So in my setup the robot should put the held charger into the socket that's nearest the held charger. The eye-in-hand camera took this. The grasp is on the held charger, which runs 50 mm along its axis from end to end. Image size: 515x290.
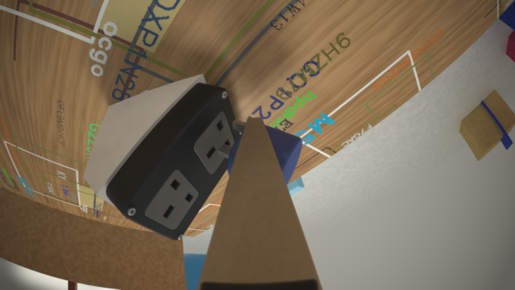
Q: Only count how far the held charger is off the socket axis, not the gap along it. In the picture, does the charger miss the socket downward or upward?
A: It misses upward in the picture.
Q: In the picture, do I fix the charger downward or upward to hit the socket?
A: Fix it downward in the picture.
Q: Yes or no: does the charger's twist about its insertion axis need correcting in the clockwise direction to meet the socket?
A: No
